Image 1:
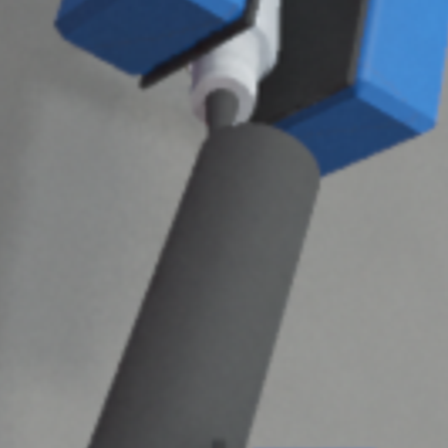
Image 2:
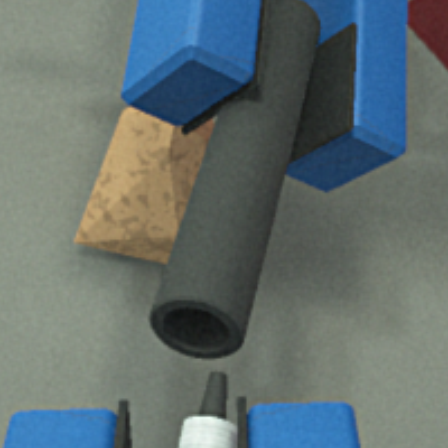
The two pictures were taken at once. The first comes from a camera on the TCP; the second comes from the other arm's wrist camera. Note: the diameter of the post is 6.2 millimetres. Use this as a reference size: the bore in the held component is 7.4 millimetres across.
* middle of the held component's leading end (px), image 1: (259, 168)
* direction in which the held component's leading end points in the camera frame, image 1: [0.26, -0.63, 0.74]
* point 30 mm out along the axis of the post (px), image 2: (253, 141)
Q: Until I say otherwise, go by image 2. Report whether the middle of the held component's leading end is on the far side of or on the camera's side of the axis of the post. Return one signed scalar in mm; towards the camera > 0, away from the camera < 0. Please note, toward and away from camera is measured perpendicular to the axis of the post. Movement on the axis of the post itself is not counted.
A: +2
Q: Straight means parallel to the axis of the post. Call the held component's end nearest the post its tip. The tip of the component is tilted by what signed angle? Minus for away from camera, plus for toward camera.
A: +12°
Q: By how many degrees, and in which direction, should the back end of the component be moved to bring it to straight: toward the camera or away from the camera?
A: 12°, toward the camera
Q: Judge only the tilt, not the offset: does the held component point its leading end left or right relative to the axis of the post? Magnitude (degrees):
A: 6° left
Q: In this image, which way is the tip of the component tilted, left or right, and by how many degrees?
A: Left, 6 degrees
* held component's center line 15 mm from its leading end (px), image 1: (214, 304)
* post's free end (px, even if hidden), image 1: (218, 139)
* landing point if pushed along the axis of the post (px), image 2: (190, 363)
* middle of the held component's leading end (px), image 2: (196, 330)
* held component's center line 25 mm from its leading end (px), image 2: (243, 168)
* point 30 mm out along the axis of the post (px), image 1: (195, 398)
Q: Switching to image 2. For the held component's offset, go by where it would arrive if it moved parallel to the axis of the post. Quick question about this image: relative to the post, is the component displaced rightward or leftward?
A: It's displaced leftward.
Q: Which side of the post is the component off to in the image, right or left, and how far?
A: Left, 3 mm
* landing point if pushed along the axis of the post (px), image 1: (260, 142)
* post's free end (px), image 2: (218, 374)
